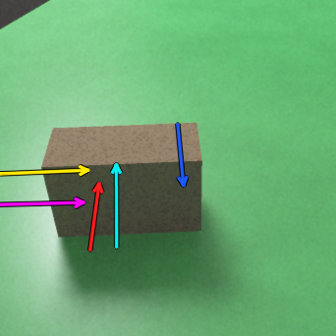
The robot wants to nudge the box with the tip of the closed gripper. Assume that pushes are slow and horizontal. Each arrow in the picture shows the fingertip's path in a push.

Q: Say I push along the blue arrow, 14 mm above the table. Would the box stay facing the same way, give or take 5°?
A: No
